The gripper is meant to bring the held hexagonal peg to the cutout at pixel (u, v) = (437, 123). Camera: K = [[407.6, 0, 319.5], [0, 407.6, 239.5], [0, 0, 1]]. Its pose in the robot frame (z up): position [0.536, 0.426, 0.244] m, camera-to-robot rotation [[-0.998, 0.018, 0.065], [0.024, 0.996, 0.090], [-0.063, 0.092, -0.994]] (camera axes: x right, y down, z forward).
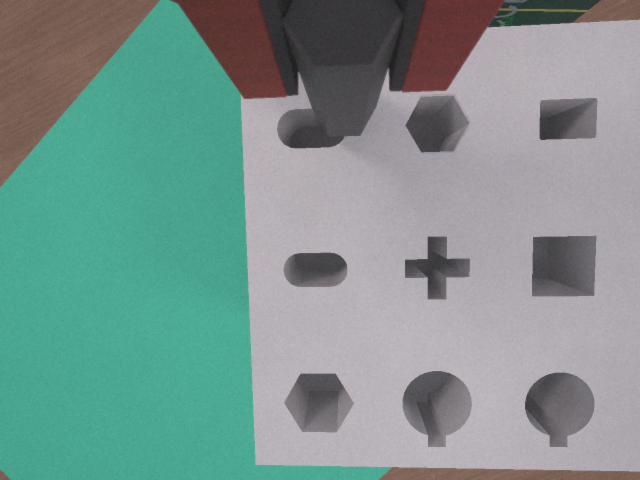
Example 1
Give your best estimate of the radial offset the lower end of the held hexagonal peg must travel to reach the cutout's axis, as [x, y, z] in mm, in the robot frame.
[-23.4, 3.8, 0.0]
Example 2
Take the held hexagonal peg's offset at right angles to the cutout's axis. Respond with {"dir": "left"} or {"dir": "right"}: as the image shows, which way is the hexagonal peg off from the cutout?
{"dir": "left"}
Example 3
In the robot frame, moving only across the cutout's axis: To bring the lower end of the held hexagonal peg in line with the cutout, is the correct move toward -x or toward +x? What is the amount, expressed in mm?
23.4 mm -x
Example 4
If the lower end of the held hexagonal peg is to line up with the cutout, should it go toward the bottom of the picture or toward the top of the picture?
down
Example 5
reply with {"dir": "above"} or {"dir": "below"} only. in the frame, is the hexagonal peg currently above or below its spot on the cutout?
{"dir": "above"}
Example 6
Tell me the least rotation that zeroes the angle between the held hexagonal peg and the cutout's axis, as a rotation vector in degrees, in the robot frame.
[0, 0, 0]
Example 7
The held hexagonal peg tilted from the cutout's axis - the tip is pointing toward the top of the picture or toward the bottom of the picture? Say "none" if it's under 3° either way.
none
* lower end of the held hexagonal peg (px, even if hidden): (344, 108)
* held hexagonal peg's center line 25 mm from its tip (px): (343, 77)
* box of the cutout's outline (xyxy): [407, 95, 467, 152]
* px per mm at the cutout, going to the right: 4.0
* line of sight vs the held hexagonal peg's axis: 13°
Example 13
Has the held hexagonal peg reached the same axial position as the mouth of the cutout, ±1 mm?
no
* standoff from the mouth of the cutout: 3.7 mm
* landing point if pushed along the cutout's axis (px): (344, 112)
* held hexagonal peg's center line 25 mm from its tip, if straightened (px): (343, 77)
